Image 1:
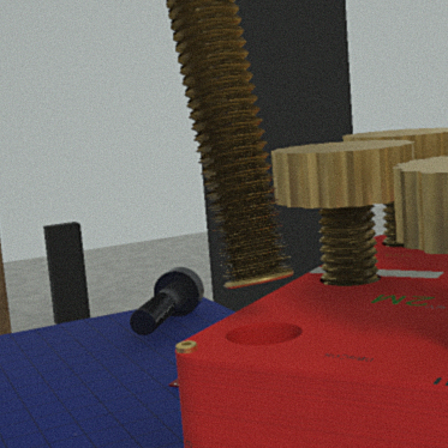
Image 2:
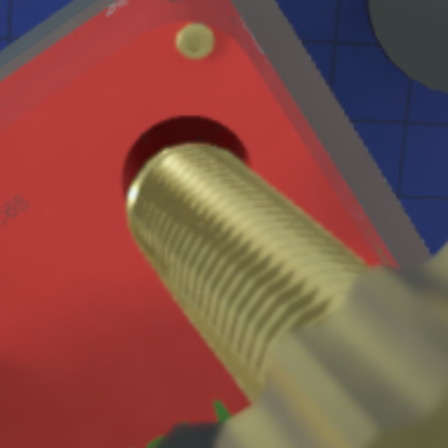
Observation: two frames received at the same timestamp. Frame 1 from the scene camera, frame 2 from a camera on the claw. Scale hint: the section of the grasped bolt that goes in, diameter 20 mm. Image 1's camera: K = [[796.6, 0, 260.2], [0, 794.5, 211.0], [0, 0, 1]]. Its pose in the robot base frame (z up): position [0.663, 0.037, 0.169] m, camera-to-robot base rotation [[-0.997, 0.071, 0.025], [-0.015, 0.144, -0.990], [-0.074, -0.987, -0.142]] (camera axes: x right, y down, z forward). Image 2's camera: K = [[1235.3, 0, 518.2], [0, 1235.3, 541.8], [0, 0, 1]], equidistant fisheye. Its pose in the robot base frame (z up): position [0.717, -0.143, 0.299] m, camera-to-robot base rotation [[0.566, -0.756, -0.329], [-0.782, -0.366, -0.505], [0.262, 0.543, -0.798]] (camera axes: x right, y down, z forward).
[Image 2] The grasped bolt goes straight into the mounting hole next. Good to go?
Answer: Not yet. Swing the grasped bolt's rear end 13° to the left, pivoting on its tip. Then guide it straight in.
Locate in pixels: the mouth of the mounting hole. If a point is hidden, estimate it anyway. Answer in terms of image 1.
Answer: (263, 333)
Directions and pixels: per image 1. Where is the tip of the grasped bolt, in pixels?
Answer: (259, 281)
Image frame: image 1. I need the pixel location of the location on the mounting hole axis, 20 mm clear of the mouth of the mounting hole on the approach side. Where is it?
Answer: (258, 262)
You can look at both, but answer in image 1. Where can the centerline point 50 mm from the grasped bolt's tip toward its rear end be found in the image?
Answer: (222, 103)
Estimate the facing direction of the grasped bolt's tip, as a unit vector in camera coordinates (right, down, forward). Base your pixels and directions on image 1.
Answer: [0.20, 0.98, -0.05]
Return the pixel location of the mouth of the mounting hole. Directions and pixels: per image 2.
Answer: (187, 178)
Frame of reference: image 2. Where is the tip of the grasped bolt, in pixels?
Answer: (189, 205)
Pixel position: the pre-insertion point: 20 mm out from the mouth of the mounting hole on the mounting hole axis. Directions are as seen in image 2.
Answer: (189, 217)
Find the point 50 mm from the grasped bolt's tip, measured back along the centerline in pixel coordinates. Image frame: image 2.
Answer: (297, 319)
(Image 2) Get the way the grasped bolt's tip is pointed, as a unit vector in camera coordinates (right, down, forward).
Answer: [-0.47, -0.49, 0.73]
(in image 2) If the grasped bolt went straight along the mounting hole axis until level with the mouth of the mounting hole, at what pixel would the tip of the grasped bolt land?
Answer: (187, 178)
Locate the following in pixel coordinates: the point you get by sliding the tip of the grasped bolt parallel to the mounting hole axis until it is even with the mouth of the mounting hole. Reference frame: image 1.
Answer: (263, 333)
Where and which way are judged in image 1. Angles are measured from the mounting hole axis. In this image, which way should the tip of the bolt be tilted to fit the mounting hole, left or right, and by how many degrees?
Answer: Left, 7 degrees
